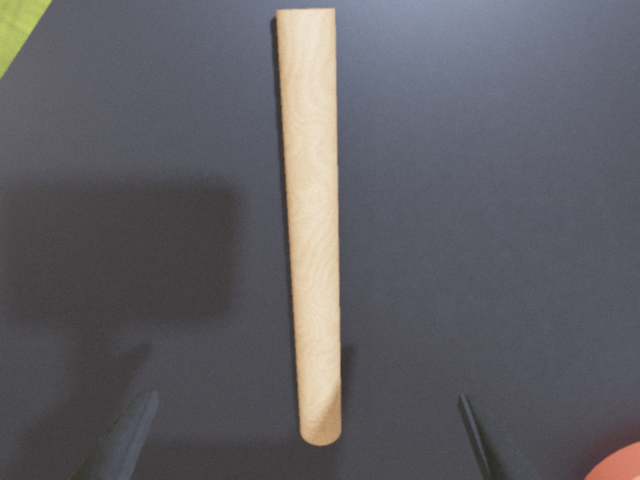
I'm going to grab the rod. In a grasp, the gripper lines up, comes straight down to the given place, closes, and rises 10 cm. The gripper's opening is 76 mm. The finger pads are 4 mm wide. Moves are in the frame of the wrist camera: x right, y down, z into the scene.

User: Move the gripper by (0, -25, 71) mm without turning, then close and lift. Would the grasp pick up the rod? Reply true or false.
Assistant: false
